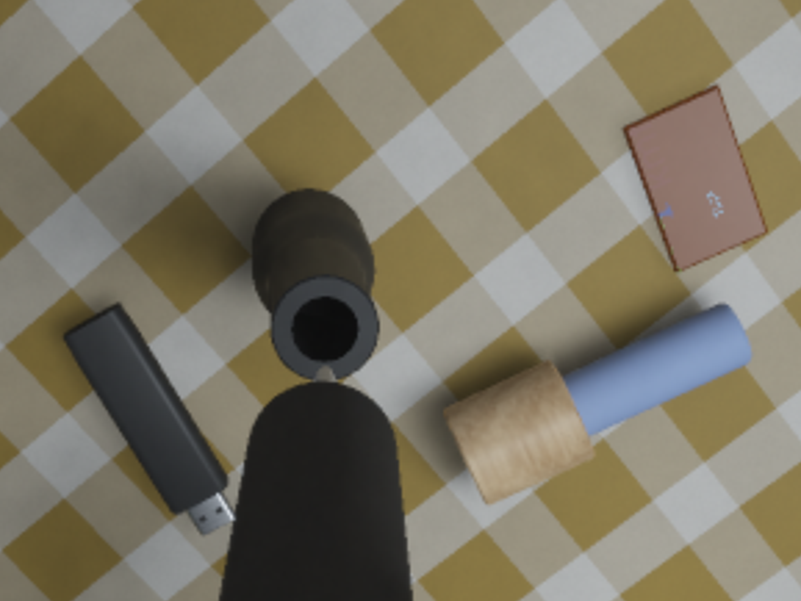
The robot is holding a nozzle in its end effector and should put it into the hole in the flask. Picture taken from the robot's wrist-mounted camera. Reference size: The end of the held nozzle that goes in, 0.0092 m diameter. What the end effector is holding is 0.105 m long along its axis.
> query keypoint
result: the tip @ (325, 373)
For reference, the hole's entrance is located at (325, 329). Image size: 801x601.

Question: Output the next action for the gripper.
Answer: Swing the nozzle's tail end 3.2° right, pivoting on its tip. Shift the nozzle 1 mm right. Then slide it straight in.
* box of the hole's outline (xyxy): [291, 296, 358, 362]
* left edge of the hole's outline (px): (291, 329)
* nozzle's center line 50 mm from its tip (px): (319, 518)
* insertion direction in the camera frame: [-0.03, -0.35, 0.93]
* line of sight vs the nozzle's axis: 16.2°
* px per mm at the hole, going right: 6.9
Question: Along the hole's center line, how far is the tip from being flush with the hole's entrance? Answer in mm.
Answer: Hard to tell when looking along the axis: roughly 18 to 41 mm. A look from the side would settle it.
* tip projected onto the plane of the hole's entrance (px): (317, 328)
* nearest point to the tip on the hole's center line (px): (333, 374)
